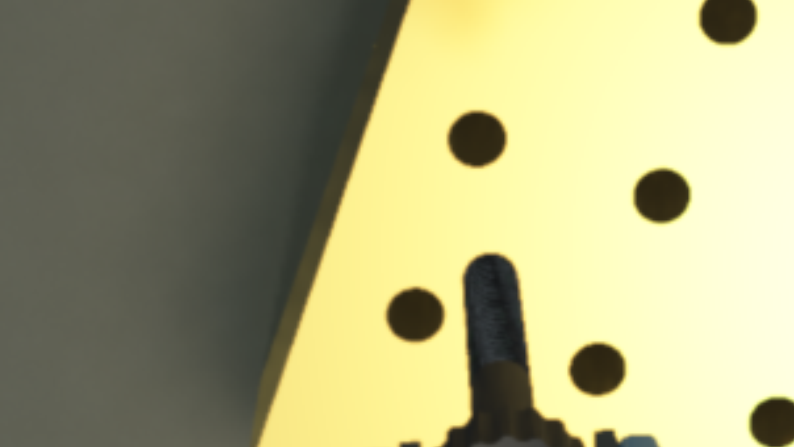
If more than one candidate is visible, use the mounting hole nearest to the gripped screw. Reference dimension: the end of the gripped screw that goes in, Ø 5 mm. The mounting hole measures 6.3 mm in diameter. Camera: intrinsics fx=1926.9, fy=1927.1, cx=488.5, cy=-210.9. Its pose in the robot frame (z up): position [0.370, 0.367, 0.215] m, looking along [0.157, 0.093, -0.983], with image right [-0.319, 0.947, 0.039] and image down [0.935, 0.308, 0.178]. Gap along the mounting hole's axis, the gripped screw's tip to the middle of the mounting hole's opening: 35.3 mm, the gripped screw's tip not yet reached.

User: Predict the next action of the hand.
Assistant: Move the gripped screw 1 mm to the far side. Then slide it straight in.
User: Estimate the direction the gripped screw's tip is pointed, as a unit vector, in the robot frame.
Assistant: [0.00, 0.00, -1.00]
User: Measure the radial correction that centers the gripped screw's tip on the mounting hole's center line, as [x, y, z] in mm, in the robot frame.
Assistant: [0.8, 0.3, 0.0]
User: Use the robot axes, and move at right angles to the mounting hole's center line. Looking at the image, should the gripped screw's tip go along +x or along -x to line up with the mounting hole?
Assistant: +x
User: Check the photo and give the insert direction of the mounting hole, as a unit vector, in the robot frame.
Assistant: [0.00, 0.00, -1.00]
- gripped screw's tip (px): (490,277)
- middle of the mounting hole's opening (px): (477,139)
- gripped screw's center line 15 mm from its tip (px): (498,360)
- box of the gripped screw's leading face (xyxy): [462, 251, 518, 303]
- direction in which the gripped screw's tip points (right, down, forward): [-0.04, -0.18, 0.98]
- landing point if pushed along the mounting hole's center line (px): (477,131)
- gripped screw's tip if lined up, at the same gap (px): (490,286)
